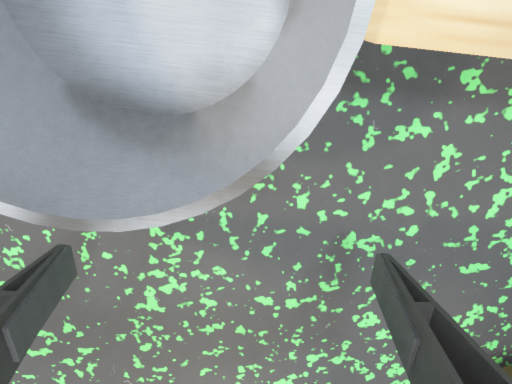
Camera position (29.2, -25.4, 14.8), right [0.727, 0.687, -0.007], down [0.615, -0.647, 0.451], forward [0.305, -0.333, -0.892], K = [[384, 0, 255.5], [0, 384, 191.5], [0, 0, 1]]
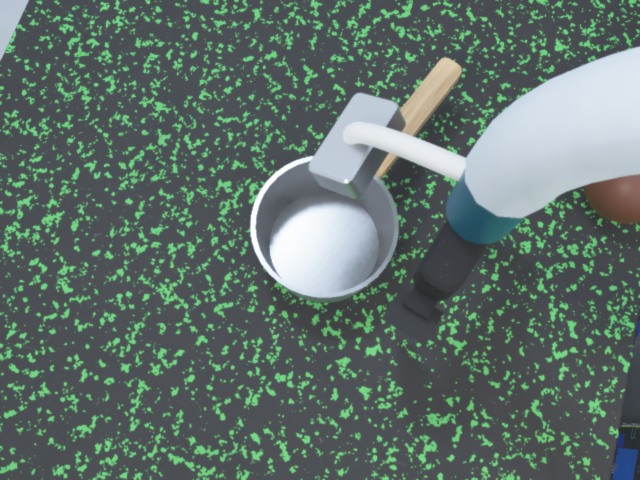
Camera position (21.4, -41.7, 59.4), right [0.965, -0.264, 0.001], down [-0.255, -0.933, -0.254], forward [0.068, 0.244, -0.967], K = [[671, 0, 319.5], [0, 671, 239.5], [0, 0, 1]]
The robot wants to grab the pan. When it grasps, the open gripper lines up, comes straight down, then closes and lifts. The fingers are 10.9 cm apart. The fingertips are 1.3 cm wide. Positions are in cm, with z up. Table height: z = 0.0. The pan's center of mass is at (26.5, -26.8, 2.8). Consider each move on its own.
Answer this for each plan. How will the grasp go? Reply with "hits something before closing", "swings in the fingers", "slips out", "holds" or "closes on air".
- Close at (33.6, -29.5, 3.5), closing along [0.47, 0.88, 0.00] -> closes on air
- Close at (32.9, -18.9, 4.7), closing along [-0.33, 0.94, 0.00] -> swings in the fingers
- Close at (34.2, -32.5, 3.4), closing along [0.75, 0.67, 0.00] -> closes on air
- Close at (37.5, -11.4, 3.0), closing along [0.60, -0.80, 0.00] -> hits something before closing
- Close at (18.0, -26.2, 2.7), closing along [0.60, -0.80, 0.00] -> hits something before closing
